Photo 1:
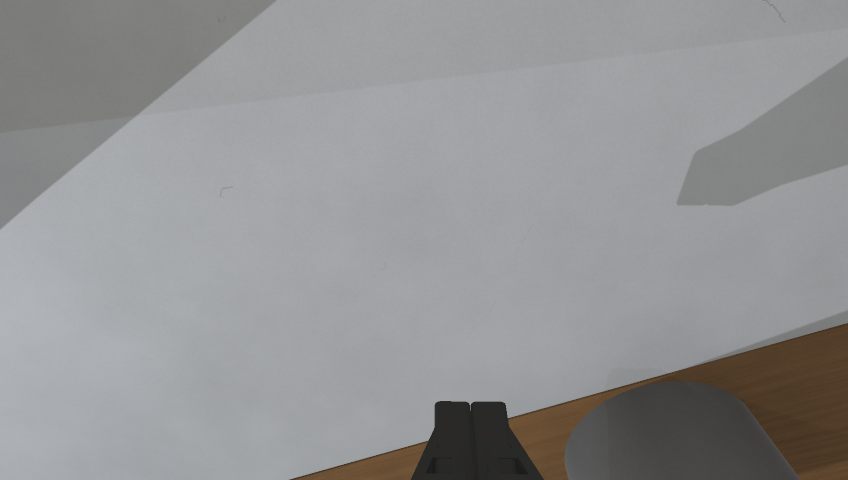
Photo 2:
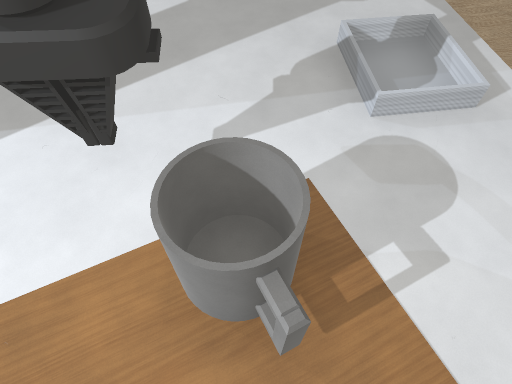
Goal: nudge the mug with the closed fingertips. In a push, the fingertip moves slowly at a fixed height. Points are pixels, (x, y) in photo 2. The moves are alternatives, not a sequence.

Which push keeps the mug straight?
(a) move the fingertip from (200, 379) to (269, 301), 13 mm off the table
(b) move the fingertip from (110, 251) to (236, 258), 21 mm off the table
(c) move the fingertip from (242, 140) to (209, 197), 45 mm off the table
(b)

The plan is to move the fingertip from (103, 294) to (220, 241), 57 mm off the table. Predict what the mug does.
It slides along with almost no turn.
